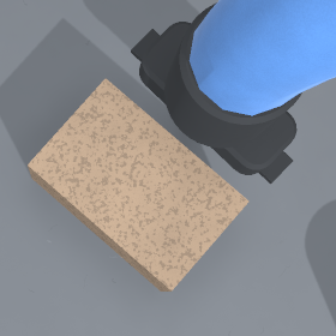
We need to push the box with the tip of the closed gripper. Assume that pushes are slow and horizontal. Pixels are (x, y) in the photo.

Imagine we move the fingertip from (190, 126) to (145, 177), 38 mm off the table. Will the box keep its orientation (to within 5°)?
Yes
